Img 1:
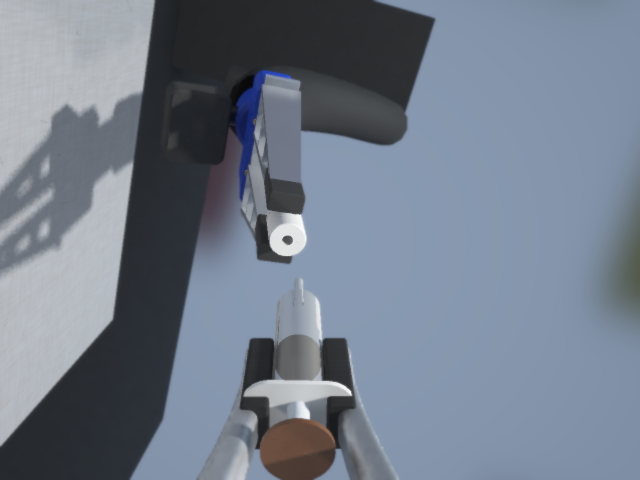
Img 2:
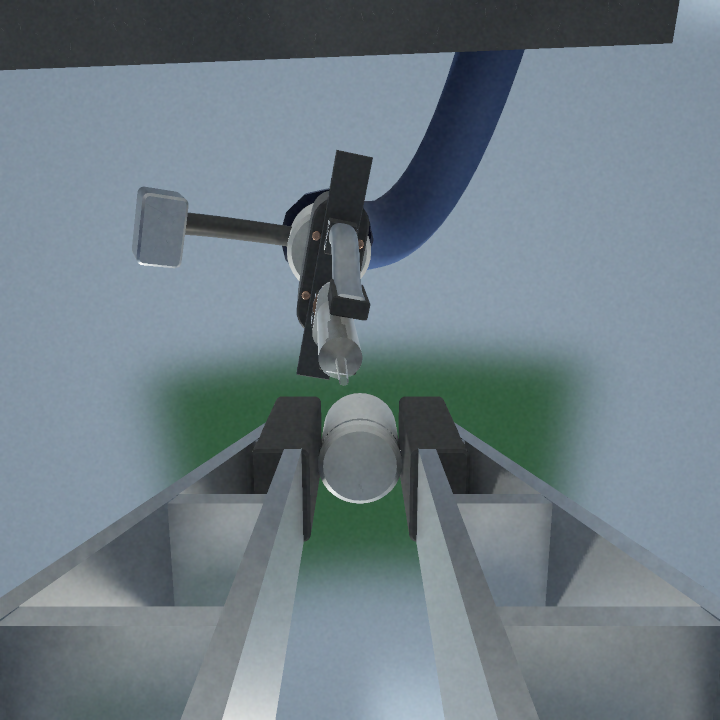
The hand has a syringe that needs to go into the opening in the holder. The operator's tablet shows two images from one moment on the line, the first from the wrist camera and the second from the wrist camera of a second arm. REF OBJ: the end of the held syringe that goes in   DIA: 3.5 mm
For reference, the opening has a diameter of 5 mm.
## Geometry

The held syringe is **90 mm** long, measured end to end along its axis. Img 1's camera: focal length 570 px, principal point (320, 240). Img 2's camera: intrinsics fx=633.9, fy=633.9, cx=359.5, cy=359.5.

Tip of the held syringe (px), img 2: (343, 381)
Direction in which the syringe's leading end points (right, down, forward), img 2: [0.08, 0.32, -0.94]
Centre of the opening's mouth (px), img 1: (287, 240)
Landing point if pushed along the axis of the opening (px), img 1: (289, 230)
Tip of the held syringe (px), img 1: (298, 280)
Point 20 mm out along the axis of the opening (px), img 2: (359, 402)
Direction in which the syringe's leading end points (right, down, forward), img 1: [-0.03, -0.37, 0.93]
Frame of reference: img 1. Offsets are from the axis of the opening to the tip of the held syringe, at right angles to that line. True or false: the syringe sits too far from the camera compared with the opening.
False
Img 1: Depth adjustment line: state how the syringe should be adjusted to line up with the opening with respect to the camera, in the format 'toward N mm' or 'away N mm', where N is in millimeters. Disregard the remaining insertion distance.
away 5 mm
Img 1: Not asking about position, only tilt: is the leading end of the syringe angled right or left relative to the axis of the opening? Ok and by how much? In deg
5 degrees right
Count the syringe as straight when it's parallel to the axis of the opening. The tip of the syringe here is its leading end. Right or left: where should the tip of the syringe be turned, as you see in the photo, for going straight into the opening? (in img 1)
left
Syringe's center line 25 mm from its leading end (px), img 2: (339, 354)
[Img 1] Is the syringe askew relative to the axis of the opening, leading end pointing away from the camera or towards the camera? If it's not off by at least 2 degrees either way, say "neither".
Away
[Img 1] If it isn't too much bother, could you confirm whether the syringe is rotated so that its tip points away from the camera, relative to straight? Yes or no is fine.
Yes
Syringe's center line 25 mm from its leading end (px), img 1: (298, 313)
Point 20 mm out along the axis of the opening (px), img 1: (291, 262)
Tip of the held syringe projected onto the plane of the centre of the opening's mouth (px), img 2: (339, 426)
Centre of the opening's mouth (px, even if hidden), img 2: (359, 427)
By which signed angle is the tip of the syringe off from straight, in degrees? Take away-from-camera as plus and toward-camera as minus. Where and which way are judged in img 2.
+6°
